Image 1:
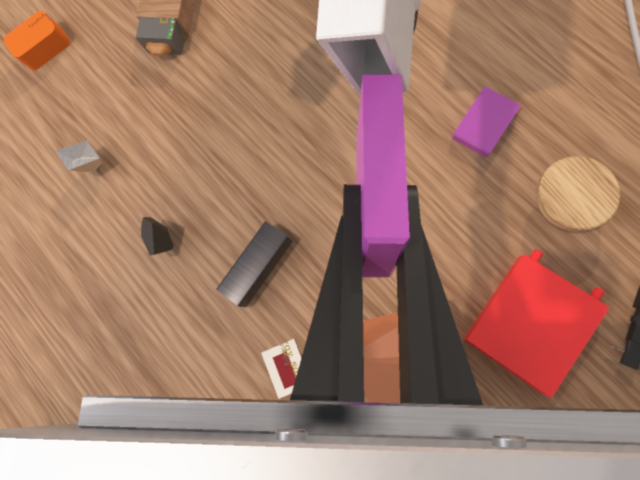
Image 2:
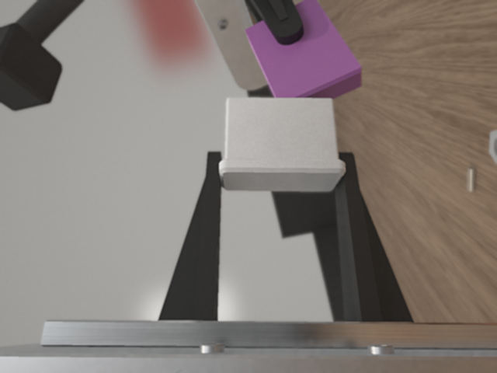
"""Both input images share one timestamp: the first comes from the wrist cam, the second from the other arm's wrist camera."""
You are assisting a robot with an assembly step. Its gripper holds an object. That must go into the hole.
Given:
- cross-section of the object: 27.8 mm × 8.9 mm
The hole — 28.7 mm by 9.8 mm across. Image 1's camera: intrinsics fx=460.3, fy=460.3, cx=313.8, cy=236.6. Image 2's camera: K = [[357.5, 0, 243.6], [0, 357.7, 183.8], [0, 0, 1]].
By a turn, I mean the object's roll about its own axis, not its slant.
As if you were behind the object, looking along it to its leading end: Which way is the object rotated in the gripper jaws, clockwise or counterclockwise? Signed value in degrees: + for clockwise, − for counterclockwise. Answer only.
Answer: 0
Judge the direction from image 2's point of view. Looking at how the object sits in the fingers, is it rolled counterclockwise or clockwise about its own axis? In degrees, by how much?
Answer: 0 degrees
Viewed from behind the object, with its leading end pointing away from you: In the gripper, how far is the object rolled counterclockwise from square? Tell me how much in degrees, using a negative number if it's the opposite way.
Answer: 0
